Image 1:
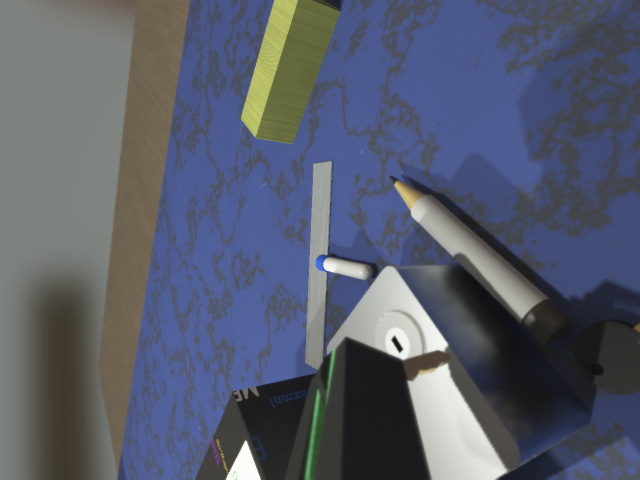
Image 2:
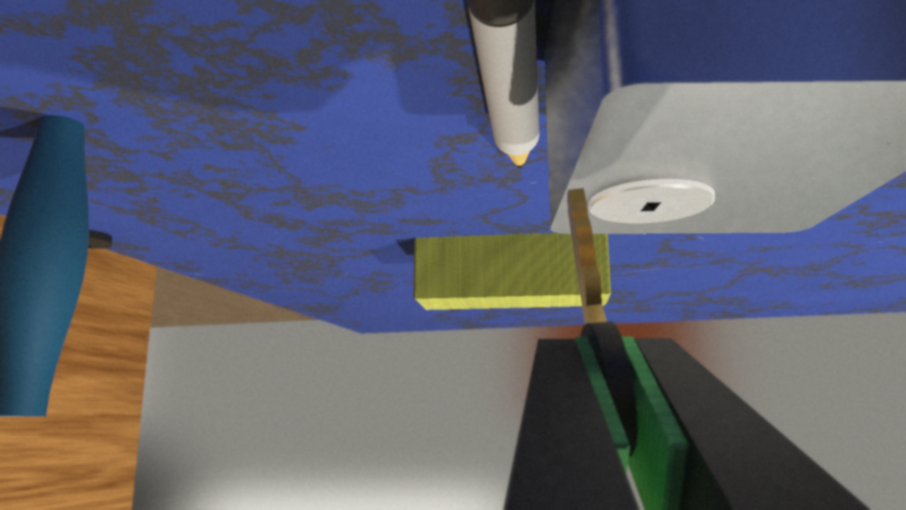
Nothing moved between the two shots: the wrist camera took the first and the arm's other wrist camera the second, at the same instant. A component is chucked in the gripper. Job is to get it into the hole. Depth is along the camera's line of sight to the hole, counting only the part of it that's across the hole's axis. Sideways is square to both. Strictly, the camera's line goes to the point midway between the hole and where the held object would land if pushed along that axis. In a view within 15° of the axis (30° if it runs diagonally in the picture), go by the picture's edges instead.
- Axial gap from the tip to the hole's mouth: 2.2 mm
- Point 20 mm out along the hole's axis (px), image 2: [657, 304]
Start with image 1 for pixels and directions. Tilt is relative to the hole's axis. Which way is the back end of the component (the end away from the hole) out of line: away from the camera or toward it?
Away from the camera
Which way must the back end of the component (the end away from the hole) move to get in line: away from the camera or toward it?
Toward it
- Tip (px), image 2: [575, 190]
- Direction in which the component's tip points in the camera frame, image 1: [0.85, -0.07, 0.51]
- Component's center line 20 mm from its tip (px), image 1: [400, 372]
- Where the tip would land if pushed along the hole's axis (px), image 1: [452, 357]
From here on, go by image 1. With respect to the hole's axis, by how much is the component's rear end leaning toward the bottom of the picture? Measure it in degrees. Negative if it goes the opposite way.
2
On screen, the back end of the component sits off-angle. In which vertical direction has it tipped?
Down
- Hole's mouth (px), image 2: [650, 206]
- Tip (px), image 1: [448, 358]
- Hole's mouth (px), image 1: [397, 344]
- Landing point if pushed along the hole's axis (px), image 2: [574, 178]
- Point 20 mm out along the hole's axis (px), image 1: [355, 352]
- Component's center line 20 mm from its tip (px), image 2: [592, 300]
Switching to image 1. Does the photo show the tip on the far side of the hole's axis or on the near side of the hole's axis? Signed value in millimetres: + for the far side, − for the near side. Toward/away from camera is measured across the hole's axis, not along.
-23.0
